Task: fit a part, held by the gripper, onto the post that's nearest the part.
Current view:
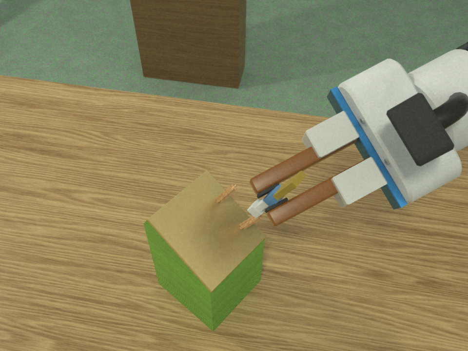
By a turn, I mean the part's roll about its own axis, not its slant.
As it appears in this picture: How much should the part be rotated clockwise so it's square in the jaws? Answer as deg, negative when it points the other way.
21
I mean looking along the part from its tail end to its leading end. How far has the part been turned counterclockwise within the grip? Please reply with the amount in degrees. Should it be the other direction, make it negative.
21
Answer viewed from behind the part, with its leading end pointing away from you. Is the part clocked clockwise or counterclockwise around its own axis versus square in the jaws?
Counterclockwise
